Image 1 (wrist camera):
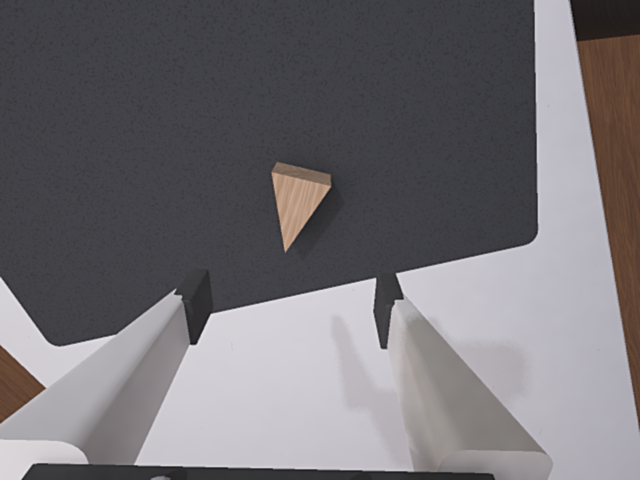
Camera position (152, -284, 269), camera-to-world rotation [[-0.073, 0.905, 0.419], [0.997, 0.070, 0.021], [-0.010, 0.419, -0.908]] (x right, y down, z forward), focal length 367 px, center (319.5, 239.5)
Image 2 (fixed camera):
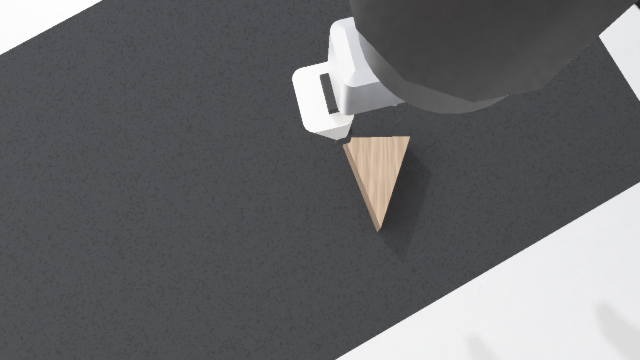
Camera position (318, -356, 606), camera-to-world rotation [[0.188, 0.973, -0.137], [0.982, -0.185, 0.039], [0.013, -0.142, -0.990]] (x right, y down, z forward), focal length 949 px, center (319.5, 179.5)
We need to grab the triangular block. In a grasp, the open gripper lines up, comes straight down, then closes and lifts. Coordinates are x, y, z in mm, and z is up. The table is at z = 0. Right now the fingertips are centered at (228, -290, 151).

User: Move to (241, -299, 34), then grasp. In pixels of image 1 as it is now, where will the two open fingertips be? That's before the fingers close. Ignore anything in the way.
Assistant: (246, 212) and (337, 214)

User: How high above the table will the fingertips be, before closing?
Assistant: 34 mm

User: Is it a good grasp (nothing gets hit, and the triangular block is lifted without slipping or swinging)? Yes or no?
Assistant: No
